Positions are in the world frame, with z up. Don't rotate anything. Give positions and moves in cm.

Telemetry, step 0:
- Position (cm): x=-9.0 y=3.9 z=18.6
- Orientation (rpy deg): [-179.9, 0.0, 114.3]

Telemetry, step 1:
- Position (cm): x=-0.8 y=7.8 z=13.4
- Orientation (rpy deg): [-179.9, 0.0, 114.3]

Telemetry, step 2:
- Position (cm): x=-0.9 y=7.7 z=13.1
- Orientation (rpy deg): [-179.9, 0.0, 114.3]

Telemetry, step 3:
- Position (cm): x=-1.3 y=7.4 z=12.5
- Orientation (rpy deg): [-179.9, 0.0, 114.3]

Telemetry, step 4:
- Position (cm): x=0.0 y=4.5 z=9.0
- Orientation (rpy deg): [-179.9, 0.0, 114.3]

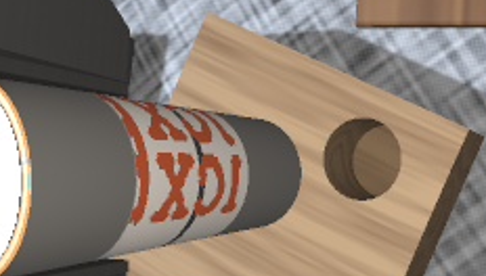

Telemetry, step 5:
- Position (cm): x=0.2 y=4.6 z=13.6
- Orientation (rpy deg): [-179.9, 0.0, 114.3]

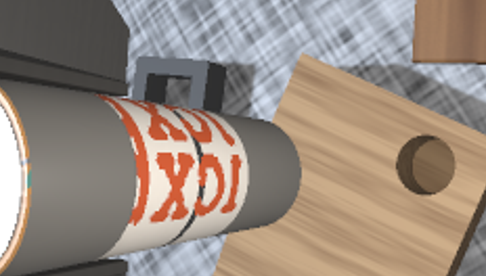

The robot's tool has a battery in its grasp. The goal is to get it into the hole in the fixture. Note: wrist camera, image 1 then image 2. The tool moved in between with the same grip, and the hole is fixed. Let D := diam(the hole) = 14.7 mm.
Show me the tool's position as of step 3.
x=-1.3 y=7.4 z=12.5
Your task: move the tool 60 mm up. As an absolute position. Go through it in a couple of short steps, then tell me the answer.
Now at x=0.2 y=4.6 z=13.6
Move by x=0.0 y=0.0 z=6.0
x: 0.2 + 0.0 = 0.2
y: 4.6 + 0.0 = 4.6
z: 13.6 + 6.0 = 19.6
Answer: x=0.2 y=4.6 z=19.6
